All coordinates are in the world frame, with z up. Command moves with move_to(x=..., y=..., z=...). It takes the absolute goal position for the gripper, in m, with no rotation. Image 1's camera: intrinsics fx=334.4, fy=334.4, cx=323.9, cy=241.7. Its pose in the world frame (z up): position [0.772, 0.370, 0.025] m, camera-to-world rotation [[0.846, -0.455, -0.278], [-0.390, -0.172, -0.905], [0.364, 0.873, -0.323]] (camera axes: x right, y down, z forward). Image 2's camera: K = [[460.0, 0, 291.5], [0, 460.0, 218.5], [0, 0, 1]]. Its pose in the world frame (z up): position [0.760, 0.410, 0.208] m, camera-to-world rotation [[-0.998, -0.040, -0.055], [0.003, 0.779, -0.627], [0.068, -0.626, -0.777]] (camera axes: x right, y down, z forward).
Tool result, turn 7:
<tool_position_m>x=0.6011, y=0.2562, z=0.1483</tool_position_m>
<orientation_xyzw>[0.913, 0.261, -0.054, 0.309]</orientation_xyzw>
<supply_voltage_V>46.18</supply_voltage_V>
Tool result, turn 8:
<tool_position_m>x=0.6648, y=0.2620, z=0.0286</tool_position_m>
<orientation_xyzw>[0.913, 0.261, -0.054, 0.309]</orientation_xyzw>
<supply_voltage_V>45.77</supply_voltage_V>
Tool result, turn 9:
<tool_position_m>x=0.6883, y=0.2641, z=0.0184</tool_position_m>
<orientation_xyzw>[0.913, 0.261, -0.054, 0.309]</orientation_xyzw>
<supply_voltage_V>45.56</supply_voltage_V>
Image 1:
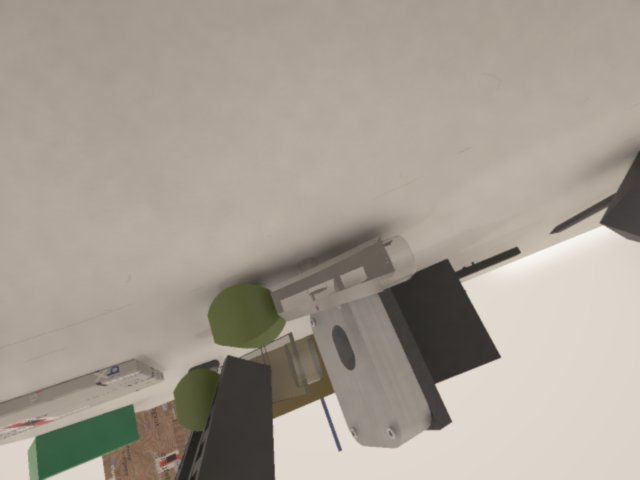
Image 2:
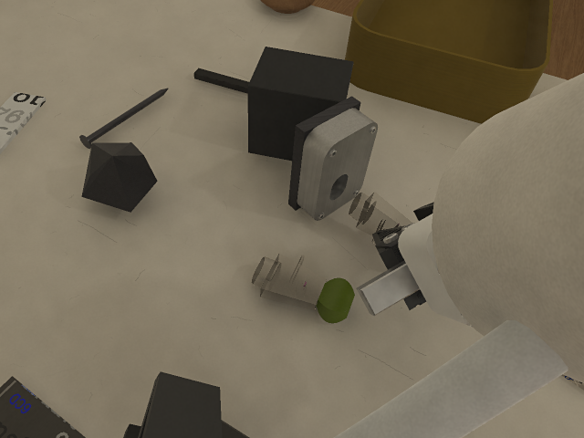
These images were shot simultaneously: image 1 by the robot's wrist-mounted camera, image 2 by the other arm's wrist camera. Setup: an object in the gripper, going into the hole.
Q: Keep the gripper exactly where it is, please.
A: move_to(x=0.6883, y=0.2641, z=0.0184)
